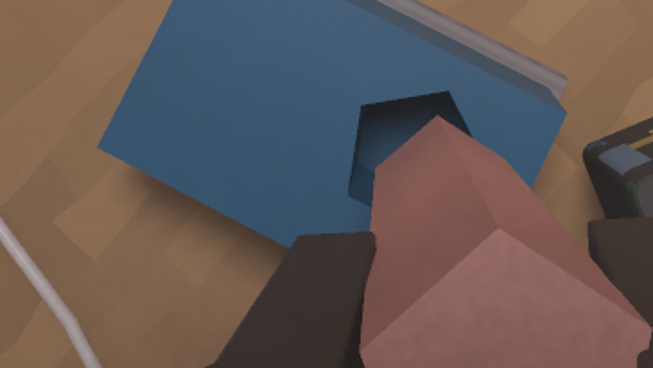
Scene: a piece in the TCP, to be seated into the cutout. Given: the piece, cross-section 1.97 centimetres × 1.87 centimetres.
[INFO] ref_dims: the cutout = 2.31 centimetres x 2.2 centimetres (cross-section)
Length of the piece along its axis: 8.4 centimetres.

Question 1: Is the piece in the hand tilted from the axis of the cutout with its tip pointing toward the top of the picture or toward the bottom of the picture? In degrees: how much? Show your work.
Tip at (441, 185)
50 mm back along its center line: (468, 267)
If it were straight, that would be at (446, 317)
The difference has a component of 49.4 px toward the top of the picture
At about 10.35 px/mm, that's 49.4 / 10.35 = 4.8 mm
Its rear end leans asin(4.8 / 50) = 6° that way, so its tip points toward the bottom of the picture
Answer: Down, 6°
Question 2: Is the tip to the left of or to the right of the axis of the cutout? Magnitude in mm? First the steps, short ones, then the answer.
Tip at (441, 185), cutout at (414, 159)
Gap along the axis ≈ 8.1 mm
Pushed straight in, it lands at (441, 172)
Its miss has a component of 26.3 px right
Scale that way ≈ 6.27 px/mm
Offset = 26.3 / 6.27 = 4.2 mm
Answer: Right, 4.2 mm
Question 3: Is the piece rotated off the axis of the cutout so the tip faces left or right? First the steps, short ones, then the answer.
Tip at (441, 185)
50 mm back along its center line: (468, 267)
If it were straight, that would be at (446, 317)
The difference has a component of 22.7 px right
At about 10.0 px/mm, that's 22.7 / 10.0 = 2.3 mm
Its rear end leans asin(2.3 / 50) = 3° that way, so its tip points left
Answer: Left
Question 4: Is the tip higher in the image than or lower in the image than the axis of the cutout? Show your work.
Tip at (441, 185), cutout at (414, 159)
Gap along the axis ≈ 8.1 mm
Pushed straight in, it lands at (441, 172)
Its miss has a component of 12.7 px toward the bottom of the picture
Scale that way ≈ 6.42 px/mm
Offset = 12.7 / 6.42 = 2.0 mm
Answer: Lower
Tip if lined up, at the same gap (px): (413, 172)
